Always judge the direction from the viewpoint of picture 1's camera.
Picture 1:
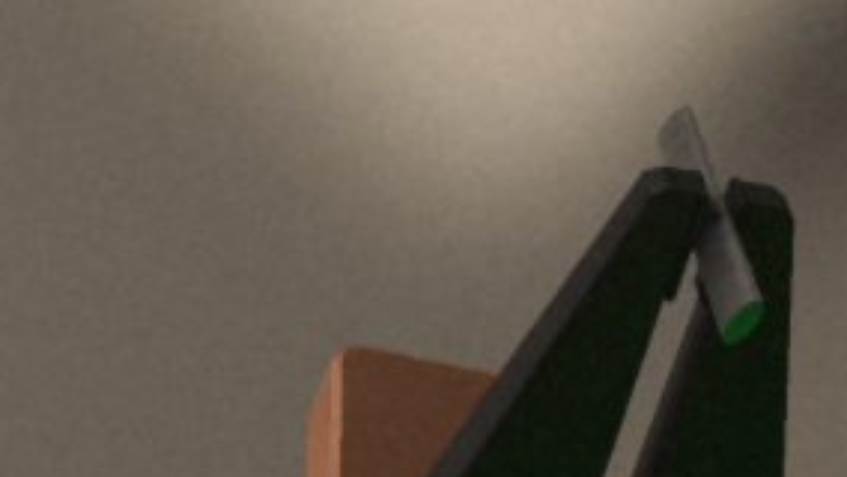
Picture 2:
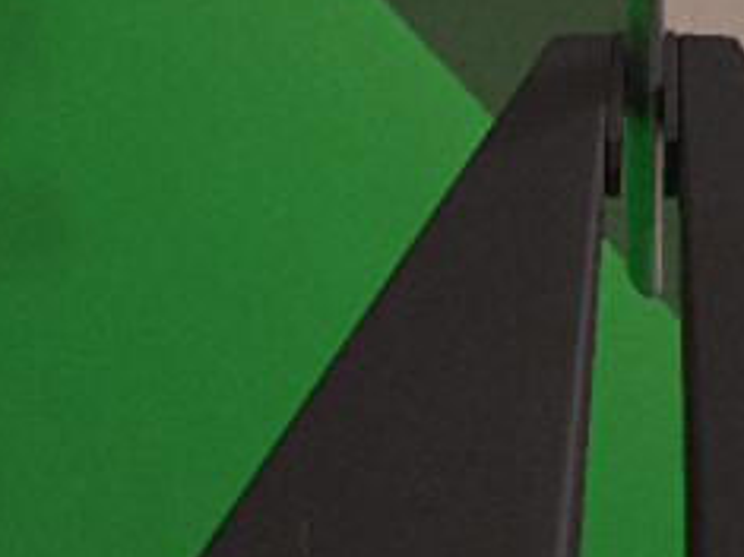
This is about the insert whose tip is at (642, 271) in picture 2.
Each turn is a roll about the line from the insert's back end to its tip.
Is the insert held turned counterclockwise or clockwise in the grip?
Clockwise
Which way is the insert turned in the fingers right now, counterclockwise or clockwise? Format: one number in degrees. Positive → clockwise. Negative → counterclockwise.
15
